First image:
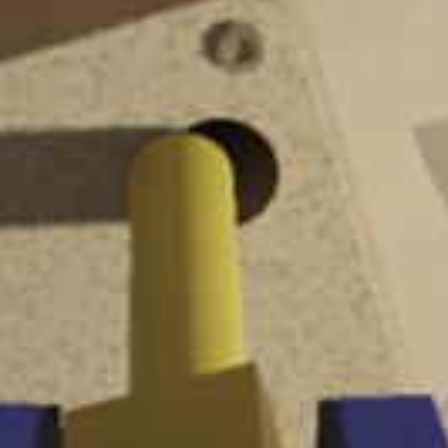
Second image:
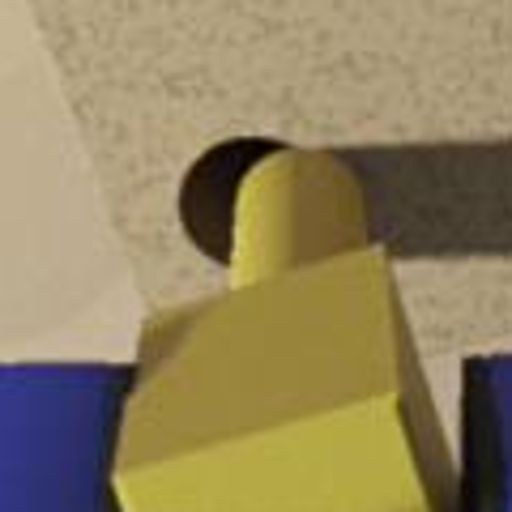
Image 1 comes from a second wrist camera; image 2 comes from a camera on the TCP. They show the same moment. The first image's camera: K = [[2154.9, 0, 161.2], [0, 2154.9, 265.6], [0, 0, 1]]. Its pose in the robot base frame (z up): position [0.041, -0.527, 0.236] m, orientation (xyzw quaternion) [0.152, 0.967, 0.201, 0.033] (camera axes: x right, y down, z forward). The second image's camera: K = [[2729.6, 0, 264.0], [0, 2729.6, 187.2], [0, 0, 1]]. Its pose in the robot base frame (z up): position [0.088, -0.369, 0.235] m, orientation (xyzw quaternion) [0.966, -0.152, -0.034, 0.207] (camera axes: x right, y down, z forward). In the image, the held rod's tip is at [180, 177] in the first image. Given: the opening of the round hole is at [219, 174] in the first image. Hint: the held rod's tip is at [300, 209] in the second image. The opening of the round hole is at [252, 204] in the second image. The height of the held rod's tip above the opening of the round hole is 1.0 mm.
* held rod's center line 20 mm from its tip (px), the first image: [184, 291]
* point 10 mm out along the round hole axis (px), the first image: [221, 212]
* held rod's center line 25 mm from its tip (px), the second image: [300, 303]
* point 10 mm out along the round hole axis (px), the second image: [251, 259]
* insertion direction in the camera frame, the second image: [0.00, -0.41, 0.91]
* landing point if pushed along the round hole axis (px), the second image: [300, 204]
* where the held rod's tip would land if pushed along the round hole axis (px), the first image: [180, 174]
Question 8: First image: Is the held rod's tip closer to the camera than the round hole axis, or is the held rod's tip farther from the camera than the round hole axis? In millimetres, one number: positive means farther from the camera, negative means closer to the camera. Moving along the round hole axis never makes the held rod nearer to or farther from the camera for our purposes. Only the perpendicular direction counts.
0
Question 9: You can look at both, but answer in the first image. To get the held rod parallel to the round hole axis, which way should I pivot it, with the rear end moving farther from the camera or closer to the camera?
closer
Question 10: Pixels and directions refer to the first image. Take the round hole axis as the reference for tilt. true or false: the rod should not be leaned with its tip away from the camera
false
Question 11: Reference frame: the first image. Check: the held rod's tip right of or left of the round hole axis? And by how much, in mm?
4 mm left
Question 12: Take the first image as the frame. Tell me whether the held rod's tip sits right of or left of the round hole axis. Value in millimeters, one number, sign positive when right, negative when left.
-4
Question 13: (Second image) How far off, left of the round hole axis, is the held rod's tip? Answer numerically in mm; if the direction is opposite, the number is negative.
-4
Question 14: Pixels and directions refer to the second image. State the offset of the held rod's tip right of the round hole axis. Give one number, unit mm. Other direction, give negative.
+4
